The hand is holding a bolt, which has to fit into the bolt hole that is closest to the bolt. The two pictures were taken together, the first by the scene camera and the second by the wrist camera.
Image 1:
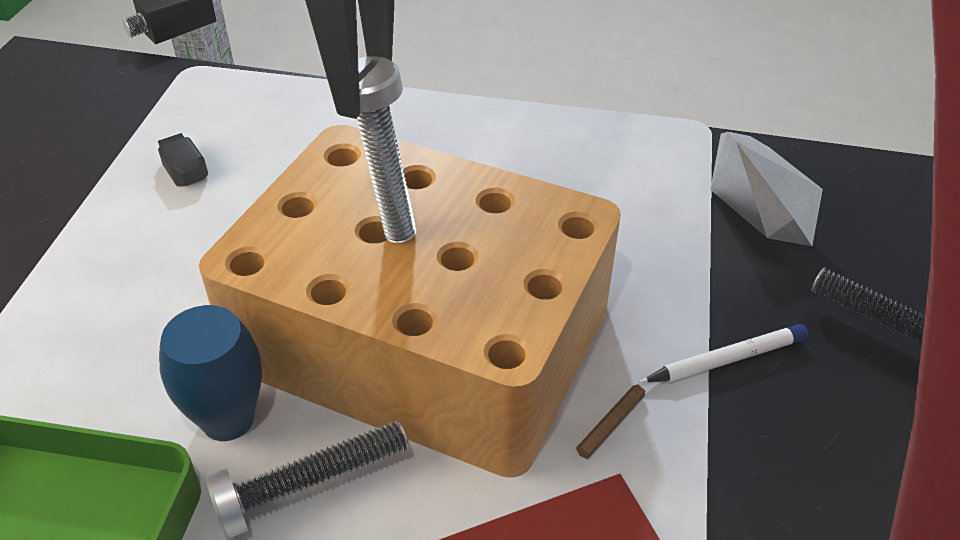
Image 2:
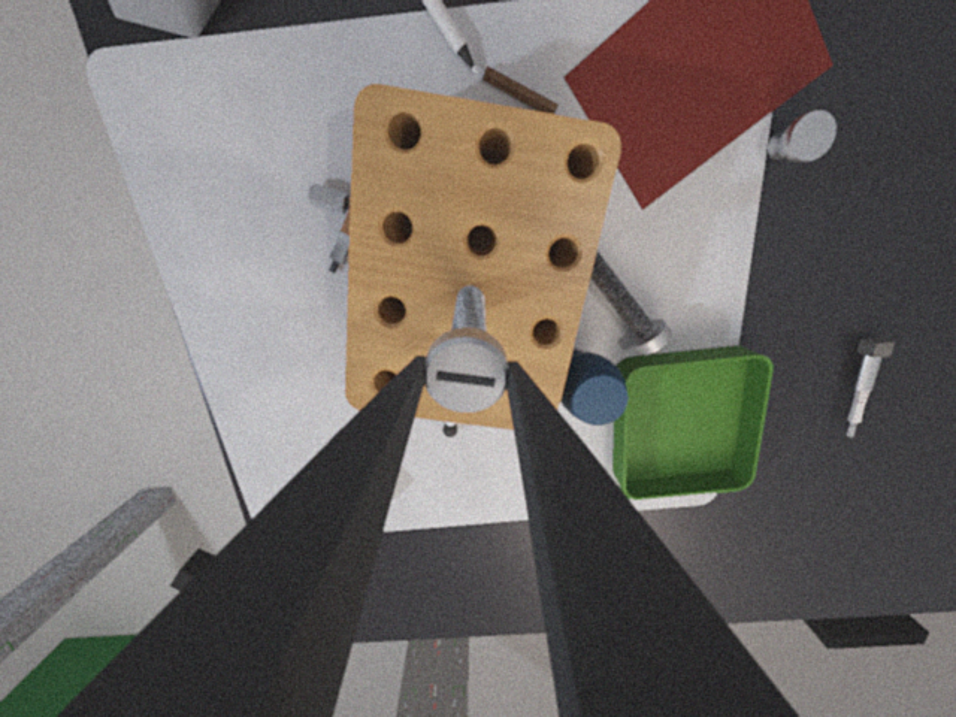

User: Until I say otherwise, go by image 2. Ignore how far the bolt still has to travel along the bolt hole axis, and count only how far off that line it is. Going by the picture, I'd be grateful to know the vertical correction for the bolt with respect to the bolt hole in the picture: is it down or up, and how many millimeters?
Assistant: Down, 13.9 mm
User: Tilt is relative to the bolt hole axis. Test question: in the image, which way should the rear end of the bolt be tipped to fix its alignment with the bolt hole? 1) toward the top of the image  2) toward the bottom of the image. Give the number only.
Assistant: 1
